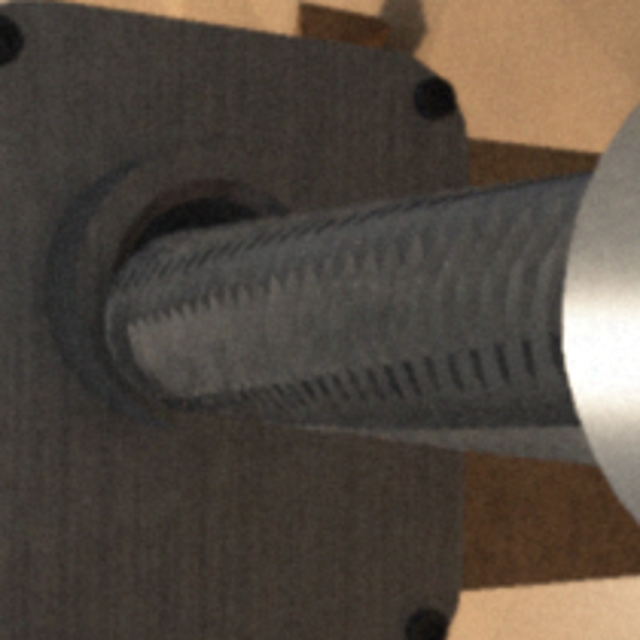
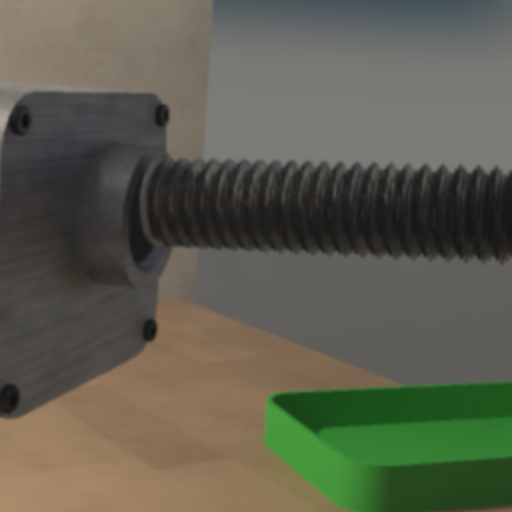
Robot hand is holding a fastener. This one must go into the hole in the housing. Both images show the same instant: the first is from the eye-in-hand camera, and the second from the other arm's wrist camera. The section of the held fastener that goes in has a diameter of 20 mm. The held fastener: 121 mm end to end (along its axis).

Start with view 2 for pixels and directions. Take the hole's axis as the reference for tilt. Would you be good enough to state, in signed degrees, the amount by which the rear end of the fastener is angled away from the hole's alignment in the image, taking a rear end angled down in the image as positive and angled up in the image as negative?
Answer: -3.5°
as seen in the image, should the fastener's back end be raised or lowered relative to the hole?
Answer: it should be lowered.
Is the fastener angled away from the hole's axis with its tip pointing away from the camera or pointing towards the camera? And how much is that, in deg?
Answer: away, 1.0°
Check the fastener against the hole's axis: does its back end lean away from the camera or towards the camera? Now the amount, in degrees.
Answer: towards, 1.0°
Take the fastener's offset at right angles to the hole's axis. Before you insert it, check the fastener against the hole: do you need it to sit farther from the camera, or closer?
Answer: Farther
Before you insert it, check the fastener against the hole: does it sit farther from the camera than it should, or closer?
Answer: Closer
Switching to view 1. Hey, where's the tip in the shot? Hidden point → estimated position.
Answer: (194, 322)
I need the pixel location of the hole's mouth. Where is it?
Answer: (222, 289)
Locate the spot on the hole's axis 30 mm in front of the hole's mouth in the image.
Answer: (346, 280)
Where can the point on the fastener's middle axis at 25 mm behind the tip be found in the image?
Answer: (278, 321)
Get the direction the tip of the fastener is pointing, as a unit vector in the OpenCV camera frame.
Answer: [-0.58, -0.02, 0.81]
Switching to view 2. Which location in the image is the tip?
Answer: (156, 201)
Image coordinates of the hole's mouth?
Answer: (151, 217)
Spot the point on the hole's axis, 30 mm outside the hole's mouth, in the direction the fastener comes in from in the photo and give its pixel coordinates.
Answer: (280, 232)
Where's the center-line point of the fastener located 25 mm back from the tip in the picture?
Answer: (265, 206)
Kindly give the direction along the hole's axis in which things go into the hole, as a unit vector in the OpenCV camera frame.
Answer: [-0.94, -0.10, 0.33]
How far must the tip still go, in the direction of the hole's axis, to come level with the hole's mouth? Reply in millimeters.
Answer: 2.5 mm
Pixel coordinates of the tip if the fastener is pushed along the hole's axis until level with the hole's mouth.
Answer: (145, 200)
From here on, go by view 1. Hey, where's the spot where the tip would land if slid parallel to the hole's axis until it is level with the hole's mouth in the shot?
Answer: (185, 322)
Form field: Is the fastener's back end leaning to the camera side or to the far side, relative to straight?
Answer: The back end leans 3.7° to the camera side.
